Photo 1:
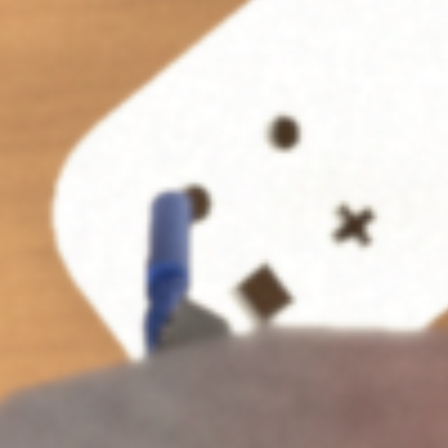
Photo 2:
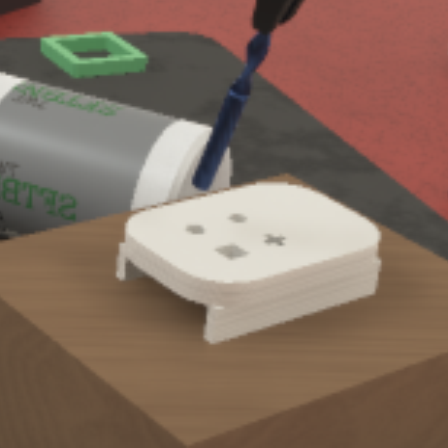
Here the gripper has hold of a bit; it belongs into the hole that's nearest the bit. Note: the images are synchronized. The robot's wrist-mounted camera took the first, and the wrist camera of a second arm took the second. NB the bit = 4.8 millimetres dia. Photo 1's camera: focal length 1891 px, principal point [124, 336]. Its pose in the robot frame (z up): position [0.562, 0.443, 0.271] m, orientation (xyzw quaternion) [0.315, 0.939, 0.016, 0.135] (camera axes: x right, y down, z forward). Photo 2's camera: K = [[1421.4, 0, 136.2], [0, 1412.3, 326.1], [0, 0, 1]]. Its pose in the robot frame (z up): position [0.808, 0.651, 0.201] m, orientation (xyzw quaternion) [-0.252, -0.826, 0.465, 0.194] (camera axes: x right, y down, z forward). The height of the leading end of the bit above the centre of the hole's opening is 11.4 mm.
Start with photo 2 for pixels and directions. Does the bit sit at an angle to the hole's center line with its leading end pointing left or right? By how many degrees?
Left, 13°
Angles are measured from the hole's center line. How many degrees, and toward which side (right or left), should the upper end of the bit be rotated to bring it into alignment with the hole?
13° to the left
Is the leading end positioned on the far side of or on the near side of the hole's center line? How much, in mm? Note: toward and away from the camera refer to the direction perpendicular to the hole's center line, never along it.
Far side, 0.1 mm
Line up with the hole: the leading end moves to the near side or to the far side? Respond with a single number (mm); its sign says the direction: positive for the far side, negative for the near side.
-0.1
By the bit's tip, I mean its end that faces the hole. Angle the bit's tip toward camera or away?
toward
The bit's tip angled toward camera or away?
away
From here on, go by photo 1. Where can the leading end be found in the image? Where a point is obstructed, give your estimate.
[169, 208]
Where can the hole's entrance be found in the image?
[192, 203]
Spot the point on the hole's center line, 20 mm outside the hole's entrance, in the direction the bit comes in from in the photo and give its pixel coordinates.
[152, 212]
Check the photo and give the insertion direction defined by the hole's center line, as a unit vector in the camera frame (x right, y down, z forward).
[0.24, -0.12, 0.96]
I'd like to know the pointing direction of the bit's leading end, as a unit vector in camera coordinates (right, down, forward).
[0.03, -0.34, 0.94]
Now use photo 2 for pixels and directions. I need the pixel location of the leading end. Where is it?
[200, 185]
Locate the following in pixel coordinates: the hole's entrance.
[195, 229]
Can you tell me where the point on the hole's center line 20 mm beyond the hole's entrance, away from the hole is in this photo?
[205, 151]
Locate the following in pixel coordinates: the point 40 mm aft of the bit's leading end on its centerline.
[259, 44]
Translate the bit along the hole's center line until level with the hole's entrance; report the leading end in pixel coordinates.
[195, 228]
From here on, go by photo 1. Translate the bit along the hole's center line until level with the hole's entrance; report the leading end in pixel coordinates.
[191, 203]
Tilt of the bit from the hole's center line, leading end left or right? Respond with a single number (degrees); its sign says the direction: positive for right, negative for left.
-12
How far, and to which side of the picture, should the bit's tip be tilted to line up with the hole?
12° to the right
